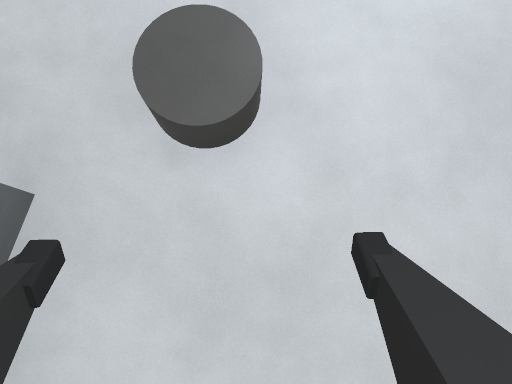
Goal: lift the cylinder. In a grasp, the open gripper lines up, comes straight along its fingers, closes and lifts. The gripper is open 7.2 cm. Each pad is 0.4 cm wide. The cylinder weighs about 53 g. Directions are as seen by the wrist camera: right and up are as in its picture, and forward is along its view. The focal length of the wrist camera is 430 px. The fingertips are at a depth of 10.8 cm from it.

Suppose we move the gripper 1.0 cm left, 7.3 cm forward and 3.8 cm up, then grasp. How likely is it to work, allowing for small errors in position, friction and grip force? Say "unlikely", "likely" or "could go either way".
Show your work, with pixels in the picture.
Open fingertips: (116, 135) and (288, 132)
Their height above the table: 1.0 cm
Way in: clear.
The fingers overlap it by 0.9 cm from their tips.
They only catch its edge, so the first finger pushes it aside.
Answer: unlikely

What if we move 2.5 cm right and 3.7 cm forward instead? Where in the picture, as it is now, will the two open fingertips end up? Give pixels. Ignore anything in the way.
(186, 235) and (400, 230)

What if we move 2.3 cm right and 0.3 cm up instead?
(157, 236) and (444, 229)
